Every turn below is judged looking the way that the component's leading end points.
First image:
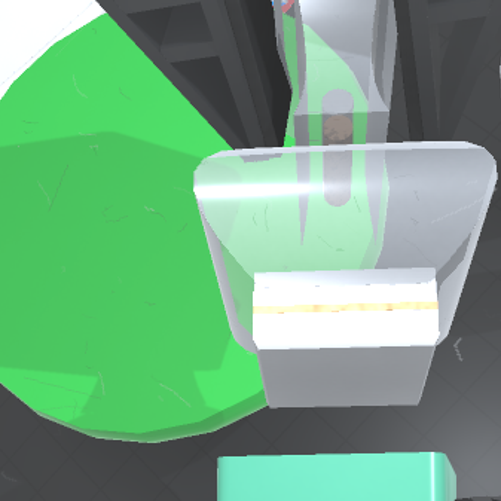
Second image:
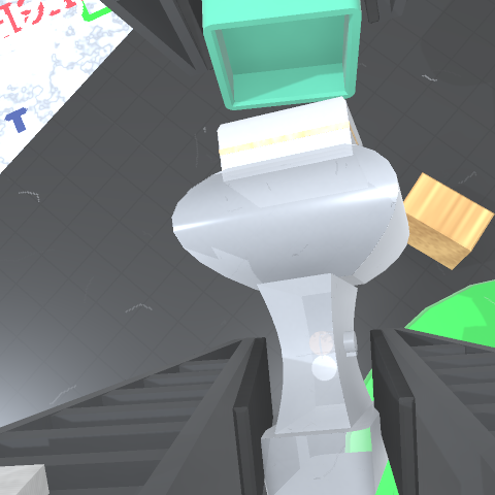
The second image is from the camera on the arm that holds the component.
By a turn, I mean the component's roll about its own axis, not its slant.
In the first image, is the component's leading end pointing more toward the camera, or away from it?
toward

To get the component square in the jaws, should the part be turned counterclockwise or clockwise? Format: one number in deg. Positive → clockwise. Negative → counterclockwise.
+11

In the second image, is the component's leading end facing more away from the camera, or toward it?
away
